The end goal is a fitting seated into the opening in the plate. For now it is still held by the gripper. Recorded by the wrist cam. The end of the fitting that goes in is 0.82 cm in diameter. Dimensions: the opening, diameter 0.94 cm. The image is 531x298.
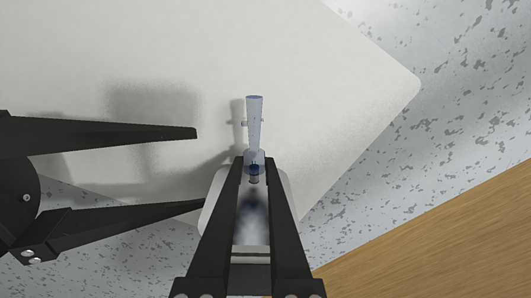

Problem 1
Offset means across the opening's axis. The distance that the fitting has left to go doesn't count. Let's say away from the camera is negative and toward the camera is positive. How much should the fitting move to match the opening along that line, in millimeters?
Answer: -5.9 mm
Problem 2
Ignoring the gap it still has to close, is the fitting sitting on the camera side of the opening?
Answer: Yes
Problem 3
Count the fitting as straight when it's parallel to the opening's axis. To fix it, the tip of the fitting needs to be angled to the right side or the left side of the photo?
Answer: It needs to be angled to the left side.
